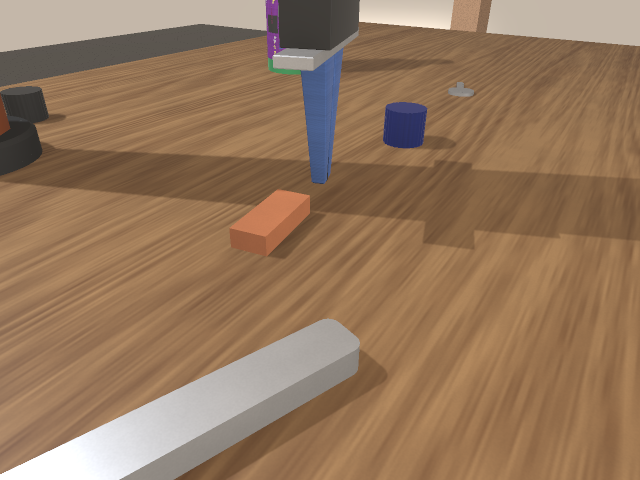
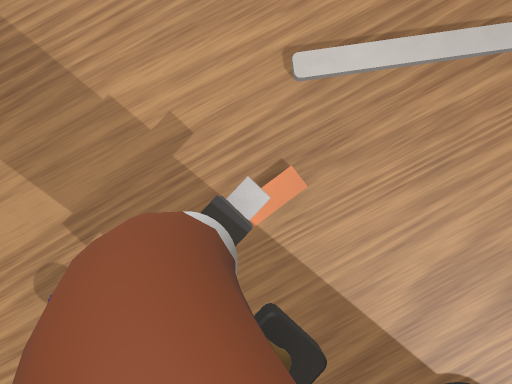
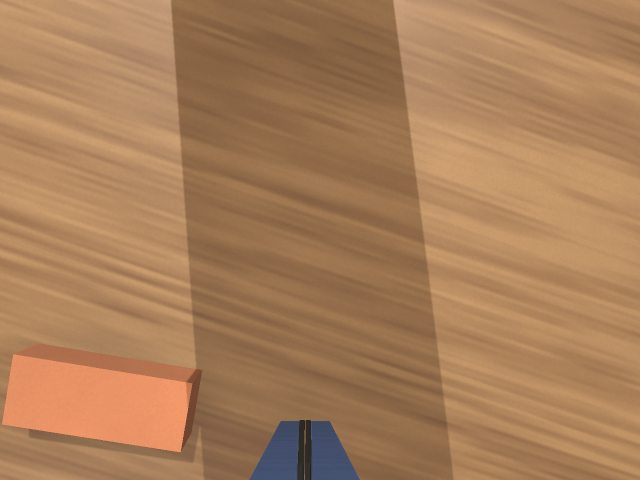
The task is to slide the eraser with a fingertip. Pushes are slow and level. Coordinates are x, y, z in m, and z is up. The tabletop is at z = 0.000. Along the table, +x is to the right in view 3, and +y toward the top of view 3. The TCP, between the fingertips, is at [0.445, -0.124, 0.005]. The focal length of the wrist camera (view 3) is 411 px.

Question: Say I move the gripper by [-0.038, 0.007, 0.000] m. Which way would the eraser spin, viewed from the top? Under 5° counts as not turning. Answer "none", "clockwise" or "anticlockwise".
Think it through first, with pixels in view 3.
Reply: The push goes from [305, 432] to [180, 410].
In view 3, it goes mostly left.
The center of mass is at [107, 395].
The push's line passes through the center of mass.
Pushing left, through the center of mass, slides it with almost no turn.
Answer: none
